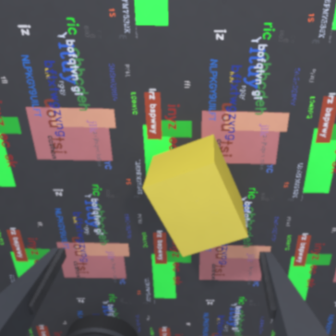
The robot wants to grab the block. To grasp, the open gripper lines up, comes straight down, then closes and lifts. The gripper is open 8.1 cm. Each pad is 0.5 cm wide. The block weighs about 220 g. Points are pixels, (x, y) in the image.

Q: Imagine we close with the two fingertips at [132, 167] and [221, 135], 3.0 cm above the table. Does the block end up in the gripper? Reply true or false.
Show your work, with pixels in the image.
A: Way in: clear.
Between the pads: nothing. They close 0.7 cm to the side of it.
Answer: false
